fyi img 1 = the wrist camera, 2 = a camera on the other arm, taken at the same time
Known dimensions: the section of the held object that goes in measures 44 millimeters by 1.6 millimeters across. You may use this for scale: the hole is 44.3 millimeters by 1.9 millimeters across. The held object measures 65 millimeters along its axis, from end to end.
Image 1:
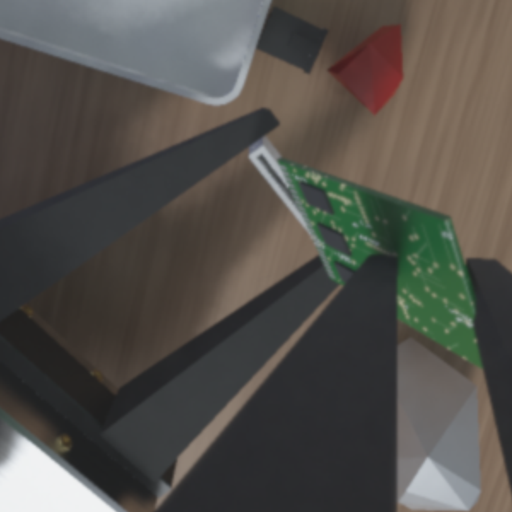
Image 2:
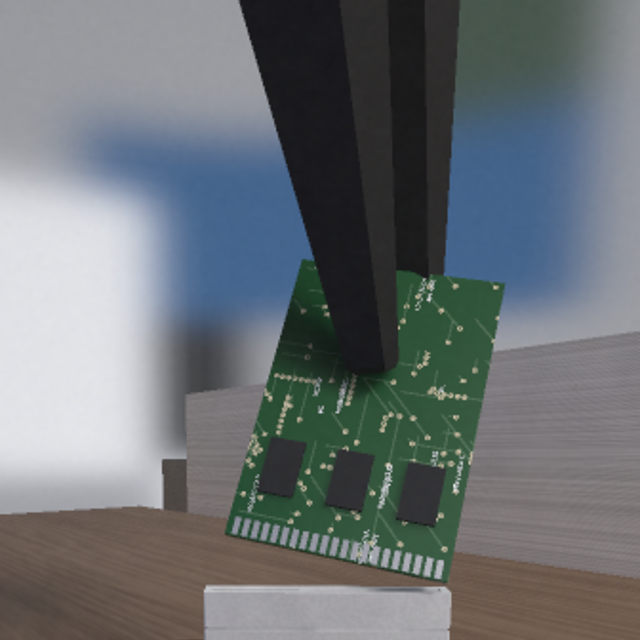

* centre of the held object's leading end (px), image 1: (306, 221)
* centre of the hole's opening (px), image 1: (303, 212)
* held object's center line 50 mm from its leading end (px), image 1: (423, 278)
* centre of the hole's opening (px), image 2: (326, 589)
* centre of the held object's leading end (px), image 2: (331, 558)
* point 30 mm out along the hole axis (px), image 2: (328, 433)
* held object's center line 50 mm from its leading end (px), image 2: (385, 333)
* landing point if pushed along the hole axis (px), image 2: (331, 589)
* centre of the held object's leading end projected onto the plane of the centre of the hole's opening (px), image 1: (305, 214)
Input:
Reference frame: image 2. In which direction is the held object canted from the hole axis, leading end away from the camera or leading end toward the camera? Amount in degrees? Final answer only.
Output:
toward, 24°
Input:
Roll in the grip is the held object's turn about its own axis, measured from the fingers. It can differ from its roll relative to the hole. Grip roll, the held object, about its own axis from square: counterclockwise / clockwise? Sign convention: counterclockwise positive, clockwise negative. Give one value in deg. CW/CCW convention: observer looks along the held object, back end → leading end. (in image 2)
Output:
25
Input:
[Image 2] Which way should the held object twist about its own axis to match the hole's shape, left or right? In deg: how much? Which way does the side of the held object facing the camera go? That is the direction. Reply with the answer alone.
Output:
right, 11°
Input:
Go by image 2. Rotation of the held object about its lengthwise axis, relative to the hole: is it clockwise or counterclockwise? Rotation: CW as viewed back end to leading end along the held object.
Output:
clockwise
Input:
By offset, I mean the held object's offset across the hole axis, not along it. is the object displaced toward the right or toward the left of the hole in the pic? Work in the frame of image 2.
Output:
toward the right
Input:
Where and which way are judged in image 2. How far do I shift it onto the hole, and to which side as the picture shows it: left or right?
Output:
1 mm to the left
